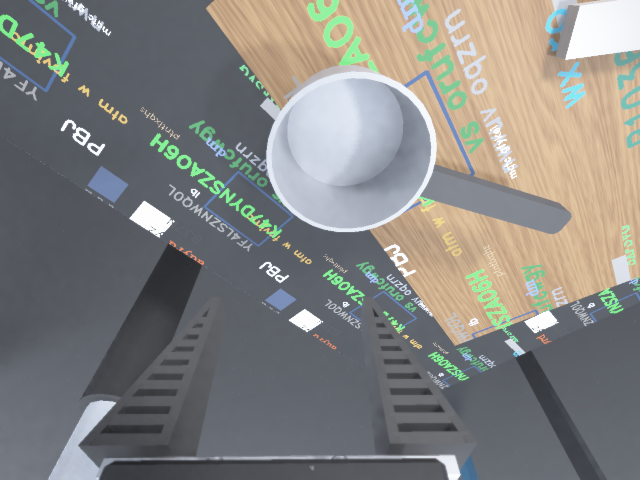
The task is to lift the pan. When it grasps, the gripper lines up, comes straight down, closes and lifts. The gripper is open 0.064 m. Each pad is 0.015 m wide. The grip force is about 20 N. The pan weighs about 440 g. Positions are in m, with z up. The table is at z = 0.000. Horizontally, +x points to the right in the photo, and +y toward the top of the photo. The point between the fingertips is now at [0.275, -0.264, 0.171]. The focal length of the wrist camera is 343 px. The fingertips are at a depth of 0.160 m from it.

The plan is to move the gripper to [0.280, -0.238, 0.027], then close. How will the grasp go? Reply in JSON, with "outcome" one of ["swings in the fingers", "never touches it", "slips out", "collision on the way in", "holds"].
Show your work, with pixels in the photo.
Open fingertips: [265, 139] and [349, 140]
Their height above the table: 0.027 m
Way in: clear.
The fingers overlap it by 0.034 m from their tips.
Width at the pads: 0.008 m
Once gripped, the pads press on it about 5° from head-on.
Weight: about 440 g
Center of mass: [358, 147], 0.063 m horizontally from the middle of where it's gripped
The pads can hold that.
Answer: {"outcome": "holds"}

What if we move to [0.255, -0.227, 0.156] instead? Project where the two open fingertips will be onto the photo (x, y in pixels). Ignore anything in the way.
[170, 224] and [318, 224]

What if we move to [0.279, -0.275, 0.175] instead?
[234, 331] and [368, 330]
